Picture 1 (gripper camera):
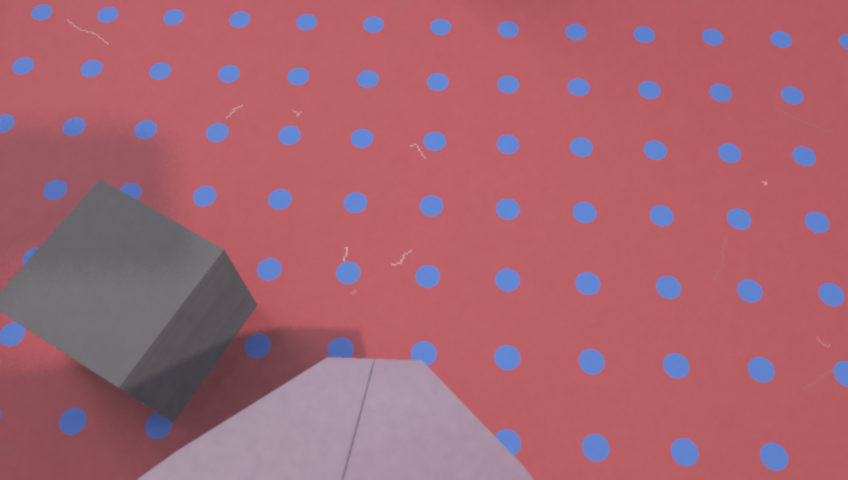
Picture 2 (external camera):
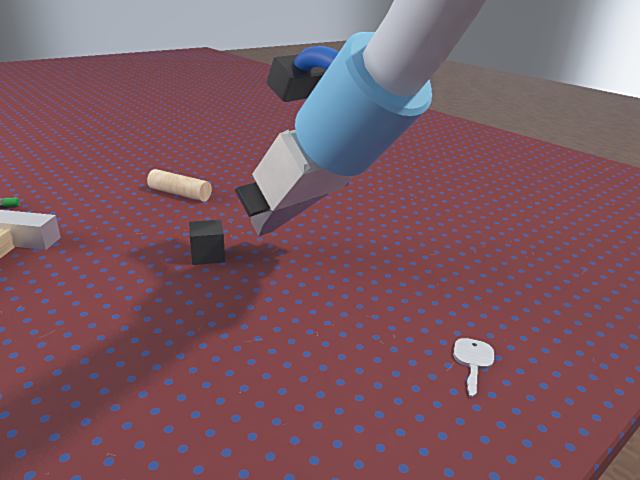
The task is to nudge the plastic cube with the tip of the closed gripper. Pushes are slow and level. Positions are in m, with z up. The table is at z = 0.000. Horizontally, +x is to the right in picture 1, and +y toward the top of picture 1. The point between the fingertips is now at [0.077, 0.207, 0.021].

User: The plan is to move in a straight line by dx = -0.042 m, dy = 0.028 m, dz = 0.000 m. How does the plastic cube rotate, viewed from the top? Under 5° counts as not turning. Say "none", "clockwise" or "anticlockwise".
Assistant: anticlockwise
